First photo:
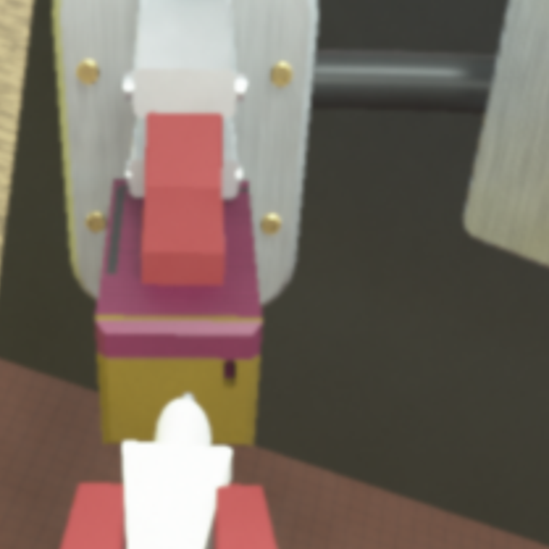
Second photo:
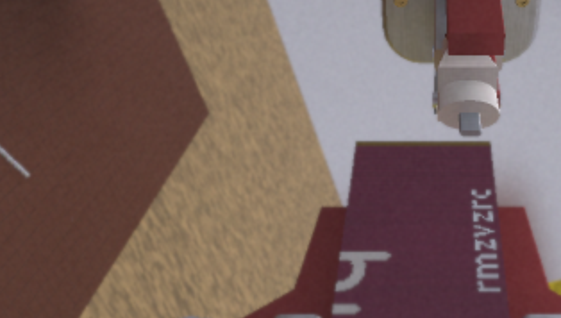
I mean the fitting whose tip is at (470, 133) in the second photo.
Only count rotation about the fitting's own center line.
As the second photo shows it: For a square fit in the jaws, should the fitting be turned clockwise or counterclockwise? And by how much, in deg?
0 degrees
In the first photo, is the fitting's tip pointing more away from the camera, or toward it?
away
